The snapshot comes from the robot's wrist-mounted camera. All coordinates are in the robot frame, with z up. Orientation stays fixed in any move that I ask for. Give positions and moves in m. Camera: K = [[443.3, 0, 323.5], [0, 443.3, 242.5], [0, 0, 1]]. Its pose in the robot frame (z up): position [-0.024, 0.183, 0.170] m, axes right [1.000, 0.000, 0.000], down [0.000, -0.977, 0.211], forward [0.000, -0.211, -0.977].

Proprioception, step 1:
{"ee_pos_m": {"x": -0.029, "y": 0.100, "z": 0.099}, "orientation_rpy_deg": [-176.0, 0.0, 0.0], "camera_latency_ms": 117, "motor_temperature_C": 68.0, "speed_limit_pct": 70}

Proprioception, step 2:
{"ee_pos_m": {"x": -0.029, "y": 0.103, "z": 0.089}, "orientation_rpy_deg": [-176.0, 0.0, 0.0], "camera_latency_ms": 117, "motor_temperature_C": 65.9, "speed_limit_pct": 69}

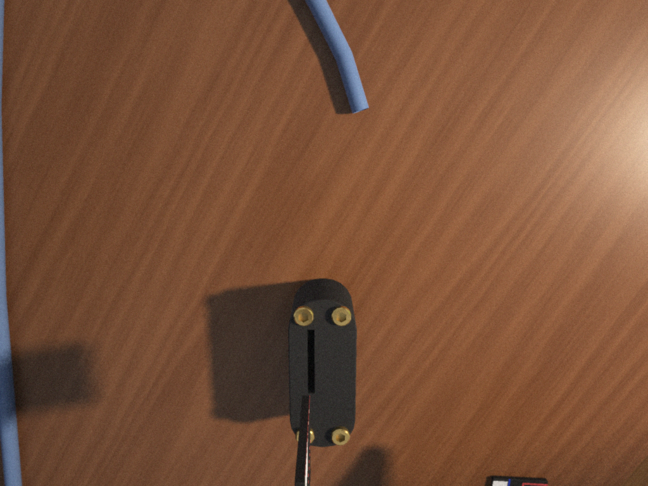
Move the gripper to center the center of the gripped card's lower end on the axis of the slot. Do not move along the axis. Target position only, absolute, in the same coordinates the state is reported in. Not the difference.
{"x": -0.029, "y": 0.106, "z": 0.089}
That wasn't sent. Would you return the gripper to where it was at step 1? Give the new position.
{"x": -0.029, "y": 0.100, "z": 0.099}
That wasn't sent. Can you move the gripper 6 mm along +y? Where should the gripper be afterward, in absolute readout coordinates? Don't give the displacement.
{"x": -0.029, "y": 0.109, "z": 0.089}
